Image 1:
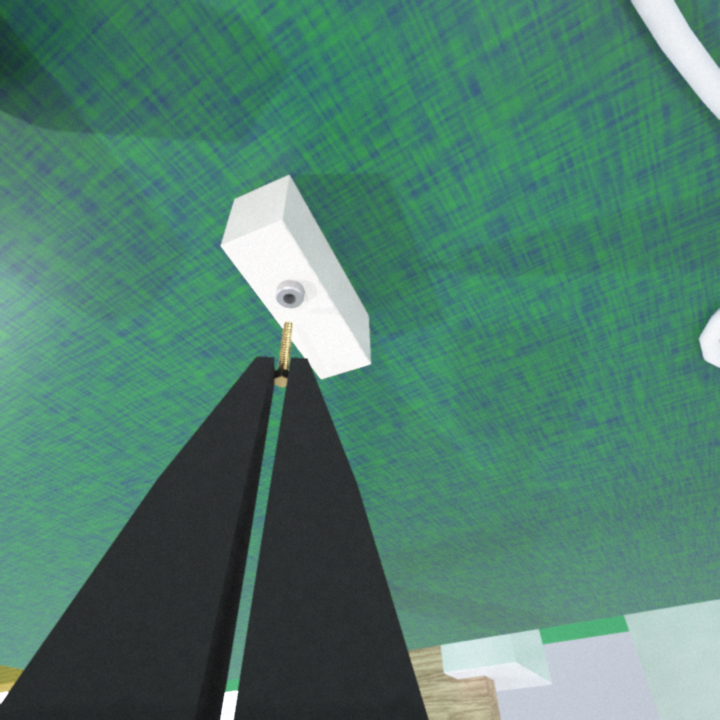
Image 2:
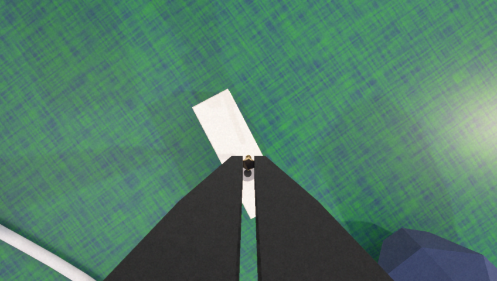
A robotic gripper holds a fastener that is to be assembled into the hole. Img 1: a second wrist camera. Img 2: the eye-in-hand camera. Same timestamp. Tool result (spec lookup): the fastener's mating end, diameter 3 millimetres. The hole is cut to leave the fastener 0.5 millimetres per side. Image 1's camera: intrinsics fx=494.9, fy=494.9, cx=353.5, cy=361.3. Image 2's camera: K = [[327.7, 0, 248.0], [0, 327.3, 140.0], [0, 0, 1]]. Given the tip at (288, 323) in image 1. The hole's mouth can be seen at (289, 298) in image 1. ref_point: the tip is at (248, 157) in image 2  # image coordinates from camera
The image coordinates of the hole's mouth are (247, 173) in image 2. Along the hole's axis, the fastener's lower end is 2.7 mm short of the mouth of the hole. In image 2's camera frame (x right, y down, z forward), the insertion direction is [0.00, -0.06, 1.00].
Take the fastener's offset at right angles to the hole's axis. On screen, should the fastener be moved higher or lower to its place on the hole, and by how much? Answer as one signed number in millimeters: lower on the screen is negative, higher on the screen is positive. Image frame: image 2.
-8 mm
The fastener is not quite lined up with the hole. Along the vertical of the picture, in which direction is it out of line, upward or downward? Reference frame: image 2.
Upward
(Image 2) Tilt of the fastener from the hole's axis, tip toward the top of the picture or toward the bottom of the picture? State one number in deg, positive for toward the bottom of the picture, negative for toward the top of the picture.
0.0
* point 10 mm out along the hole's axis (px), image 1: (287, 321)
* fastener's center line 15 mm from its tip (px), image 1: (284, 358)
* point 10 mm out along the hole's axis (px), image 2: (247, 176)
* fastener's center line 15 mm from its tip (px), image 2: (248, 161)
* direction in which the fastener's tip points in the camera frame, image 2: [0.00, -0.06, 1.00]
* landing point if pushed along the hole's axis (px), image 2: (248, 157)
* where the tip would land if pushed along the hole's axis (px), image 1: (289, 318)
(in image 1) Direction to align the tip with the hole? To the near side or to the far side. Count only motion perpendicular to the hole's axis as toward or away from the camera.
near side
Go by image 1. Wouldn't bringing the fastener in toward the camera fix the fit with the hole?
Yes
